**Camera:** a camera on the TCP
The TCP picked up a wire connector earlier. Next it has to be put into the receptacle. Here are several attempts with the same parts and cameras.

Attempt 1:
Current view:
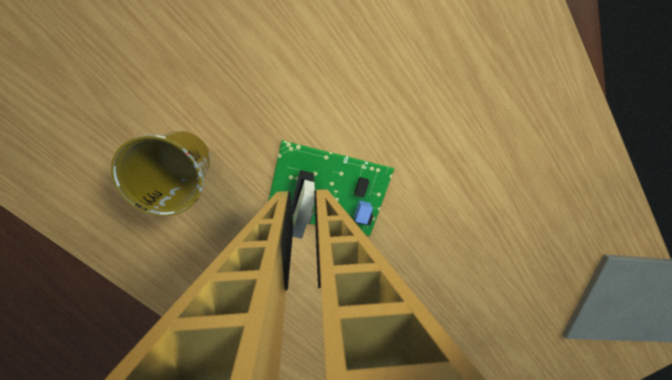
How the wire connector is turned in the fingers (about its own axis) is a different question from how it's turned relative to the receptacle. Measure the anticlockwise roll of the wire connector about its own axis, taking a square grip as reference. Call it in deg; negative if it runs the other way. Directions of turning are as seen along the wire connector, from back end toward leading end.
-19

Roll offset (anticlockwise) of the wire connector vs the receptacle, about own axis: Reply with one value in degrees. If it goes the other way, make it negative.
-3

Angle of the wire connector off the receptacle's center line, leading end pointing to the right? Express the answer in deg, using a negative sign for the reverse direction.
0

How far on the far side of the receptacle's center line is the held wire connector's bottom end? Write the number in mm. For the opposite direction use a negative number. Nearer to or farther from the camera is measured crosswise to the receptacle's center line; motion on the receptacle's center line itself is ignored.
-3.6

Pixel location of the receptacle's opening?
(301, 196)

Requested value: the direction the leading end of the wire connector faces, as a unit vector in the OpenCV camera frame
[-0.09, -0.39, 0.92]

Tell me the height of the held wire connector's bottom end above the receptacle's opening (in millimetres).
10.2

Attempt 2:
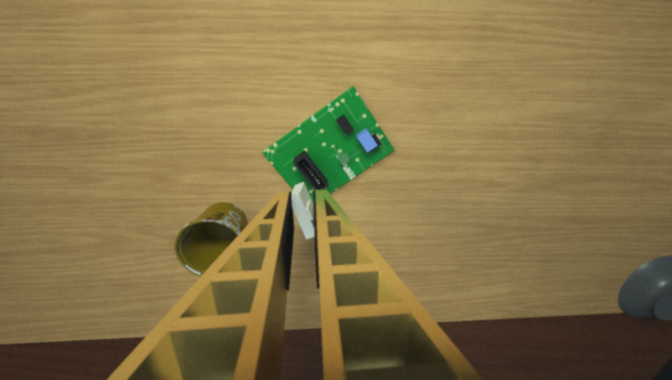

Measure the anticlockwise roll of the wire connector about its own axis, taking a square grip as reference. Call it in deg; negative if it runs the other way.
+19

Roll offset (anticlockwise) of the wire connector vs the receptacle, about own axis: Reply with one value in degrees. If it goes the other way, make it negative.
-15

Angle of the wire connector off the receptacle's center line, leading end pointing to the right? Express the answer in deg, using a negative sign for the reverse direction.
+5

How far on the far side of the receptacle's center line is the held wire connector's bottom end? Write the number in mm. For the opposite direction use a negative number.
+4.5

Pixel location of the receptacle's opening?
(311, 174)

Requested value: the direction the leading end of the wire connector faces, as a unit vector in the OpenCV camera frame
[0.01, -0.32, 0.95]

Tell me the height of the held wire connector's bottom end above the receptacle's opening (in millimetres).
24.3

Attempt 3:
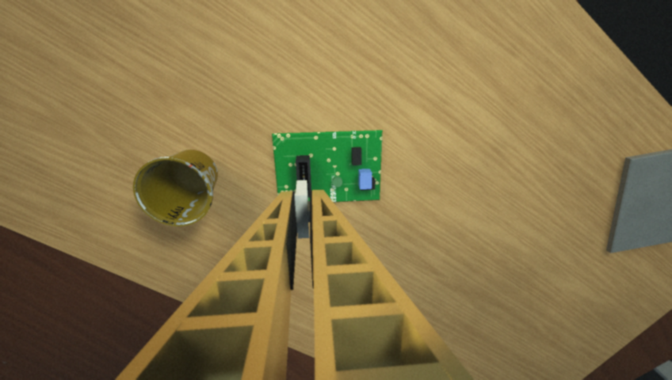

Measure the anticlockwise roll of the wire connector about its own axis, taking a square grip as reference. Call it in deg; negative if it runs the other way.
0

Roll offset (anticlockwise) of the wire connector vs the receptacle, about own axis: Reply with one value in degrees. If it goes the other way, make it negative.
0

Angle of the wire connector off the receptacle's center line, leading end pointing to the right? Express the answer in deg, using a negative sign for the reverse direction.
0

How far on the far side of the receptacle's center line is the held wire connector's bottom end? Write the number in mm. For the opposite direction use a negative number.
0.0

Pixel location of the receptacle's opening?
(303, 179)

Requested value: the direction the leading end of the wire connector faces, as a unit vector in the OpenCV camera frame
[-0.09, -0.39, 0.92]

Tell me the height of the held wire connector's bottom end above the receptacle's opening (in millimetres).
26.0

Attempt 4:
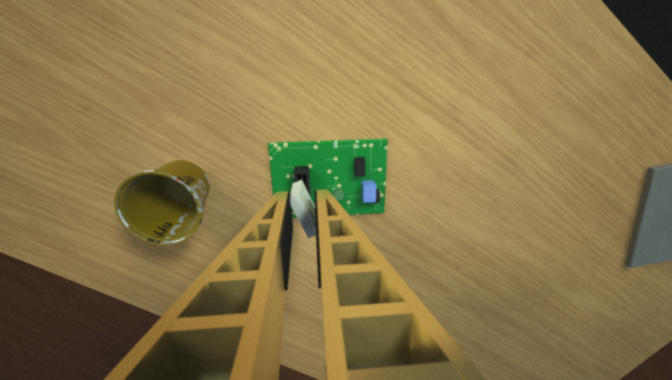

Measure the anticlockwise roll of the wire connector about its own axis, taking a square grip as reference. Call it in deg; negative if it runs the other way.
+21

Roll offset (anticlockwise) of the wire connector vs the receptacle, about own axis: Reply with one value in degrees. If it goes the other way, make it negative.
+21

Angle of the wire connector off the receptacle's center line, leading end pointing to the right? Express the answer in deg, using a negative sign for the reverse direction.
+2

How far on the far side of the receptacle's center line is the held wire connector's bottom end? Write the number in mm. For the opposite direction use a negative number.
-1.3

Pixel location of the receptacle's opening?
(302, 192)

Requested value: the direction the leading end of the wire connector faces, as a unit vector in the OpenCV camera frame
[-0.05, -0.40, 0.92]

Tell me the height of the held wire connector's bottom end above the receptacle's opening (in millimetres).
10.4

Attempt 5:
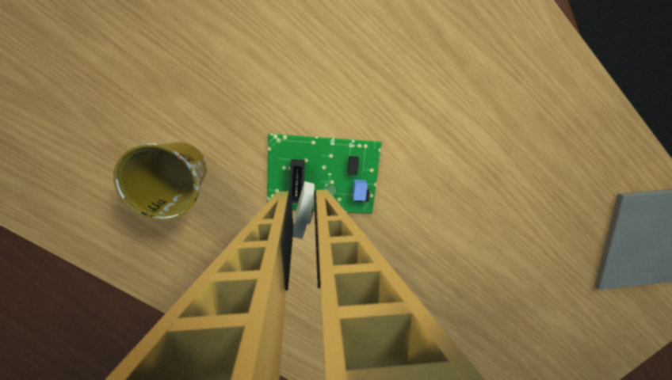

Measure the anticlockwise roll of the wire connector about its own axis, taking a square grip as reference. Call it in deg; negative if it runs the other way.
-19

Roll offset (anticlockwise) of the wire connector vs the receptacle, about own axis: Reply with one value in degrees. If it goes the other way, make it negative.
-13

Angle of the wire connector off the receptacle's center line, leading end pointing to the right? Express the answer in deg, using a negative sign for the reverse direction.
0

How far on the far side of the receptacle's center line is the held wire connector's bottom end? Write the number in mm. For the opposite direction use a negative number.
+2.0

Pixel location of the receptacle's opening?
(296, 183)

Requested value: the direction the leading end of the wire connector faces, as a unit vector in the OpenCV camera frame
[-0.09, -0.33, 0.94]

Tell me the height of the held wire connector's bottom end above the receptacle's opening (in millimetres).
18.6

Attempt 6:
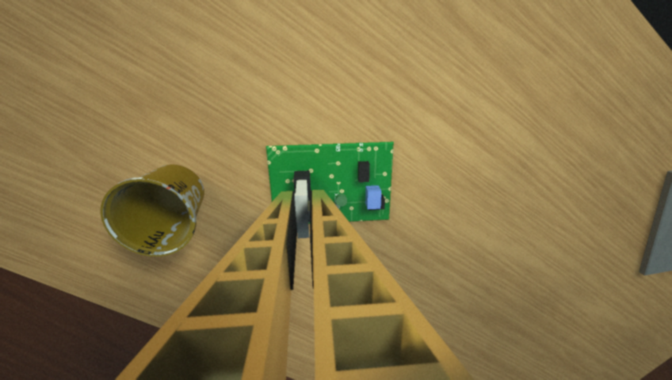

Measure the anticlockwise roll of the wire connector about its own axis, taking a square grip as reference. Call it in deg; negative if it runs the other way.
0

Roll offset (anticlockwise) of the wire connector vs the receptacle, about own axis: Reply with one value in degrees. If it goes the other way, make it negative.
0

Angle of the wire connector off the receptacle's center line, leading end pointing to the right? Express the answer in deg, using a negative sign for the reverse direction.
0

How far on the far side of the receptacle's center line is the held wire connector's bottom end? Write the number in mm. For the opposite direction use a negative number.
-0.2

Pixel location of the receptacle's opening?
(303, 198)

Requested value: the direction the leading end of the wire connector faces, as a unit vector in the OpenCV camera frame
[-0.09, -0.40, 0.91]

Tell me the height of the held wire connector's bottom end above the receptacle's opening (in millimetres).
0.2

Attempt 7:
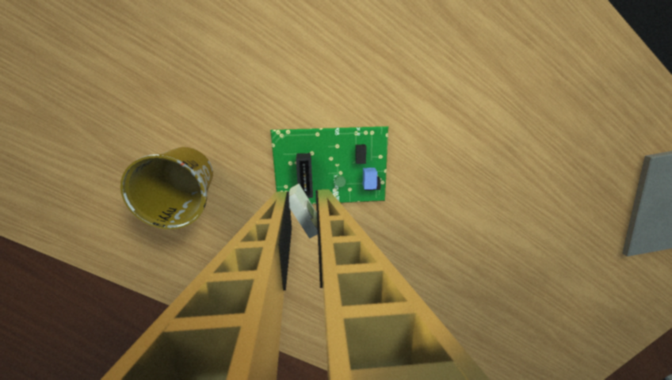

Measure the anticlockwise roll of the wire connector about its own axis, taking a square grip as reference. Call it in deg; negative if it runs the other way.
+28

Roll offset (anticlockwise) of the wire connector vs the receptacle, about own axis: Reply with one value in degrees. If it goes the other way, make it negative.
+28

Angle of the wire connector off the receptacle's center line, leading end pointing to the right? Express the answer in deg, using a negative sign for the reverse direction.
+3

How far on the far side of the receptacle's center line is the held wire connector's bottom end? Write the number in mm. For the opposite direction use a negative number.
+6.1

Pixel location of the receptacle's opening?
(304, 178)

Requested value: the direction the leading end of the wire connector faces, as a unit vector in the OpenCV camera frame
[-0.04, -0.28, 0.96]

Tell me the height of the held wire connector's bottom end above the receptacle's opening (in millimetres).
15.9

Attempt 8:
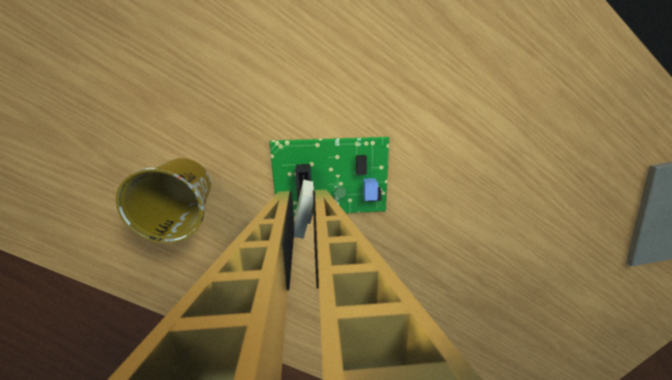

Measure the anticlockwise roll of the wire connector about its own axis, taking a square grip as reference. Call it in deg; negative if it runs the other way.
-16

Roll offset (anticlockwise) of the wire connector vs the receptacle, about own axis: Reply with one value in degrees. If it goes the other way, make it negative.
-16

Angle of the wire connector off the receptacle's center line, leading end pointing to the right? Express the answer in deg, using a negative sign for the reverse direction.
0

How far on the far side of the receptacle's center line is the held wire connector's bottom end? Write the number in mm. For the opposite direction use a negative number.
0.0

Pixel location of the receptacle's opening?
(304, 190)

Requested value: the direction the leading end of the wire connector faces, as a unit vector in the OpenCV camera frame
[-0.09, -0.39, 0.92]

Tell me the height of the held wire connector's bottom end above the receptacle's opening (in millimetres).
10.5
